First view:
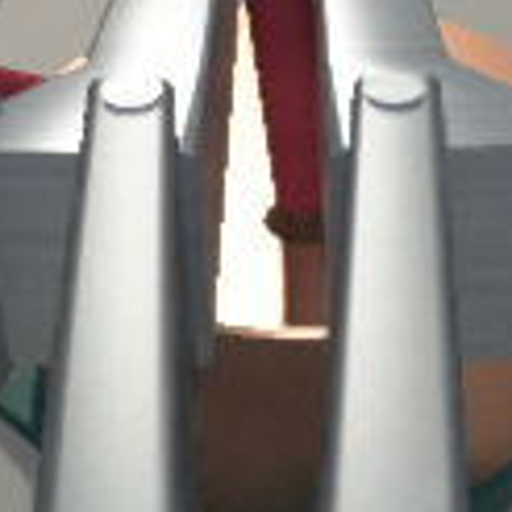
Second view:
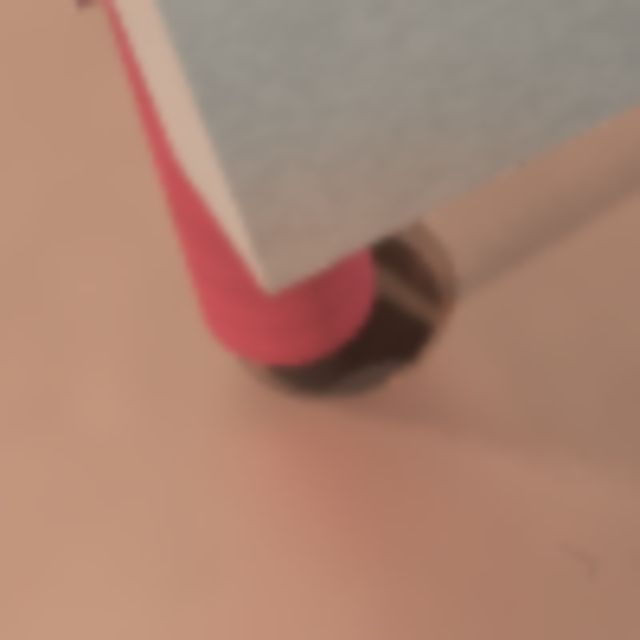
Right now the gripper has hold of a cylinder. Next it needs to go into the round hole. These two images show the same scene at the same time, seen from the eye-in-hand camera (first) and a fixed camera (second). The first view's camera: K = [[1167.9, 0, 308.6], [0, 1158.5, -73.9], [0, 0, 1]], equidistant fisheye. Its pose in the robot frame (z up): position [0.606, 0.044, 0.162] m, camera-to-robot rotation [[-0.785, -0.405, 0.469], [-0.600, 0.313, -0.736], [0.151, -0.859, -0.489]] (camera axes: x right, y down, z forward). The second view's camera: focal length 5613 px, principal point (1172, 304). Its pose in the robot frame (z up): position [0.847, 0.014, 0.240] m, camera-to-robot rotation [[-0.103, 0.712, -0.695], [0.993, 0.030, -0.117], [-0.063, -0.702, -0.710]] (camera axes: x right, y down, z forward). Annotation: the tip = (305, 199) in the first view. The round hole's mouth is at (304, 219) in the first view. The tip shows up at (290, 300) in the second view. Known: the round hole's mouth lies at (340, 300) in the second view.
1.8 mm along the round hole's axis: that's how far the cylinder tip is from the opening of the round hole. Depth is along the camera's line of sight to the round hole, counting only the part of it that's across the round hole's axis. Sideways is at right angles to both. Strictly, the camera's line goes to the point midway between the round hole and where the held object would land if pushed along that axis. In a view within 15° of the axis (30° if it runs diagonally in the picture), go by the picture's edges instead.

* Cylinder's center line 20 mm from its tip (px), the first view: (289, 78)
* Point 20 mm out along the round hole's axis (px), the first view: (302, 95)
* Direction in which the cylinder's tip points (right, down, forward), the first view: [0.10, 0.90, 0.41]
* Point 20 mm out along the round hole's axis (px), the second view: (249, 58)
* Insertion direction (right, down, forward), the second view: [0.08, 0.55, 0.83]
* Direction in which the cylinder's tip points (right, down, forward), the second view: [0.00, 0.49, 0.87]
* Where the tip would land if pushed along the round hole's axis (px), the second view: (298, 320)
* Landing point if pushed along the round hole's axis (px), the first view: (305, 210)
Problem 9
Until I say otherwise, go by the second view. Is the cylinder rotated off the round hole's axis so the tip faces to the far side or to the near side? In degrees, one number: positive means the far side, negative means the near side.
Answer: +5
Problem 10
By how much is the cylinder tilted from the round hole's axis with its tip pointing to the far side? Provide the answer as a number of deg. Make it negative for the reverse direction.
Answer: +5
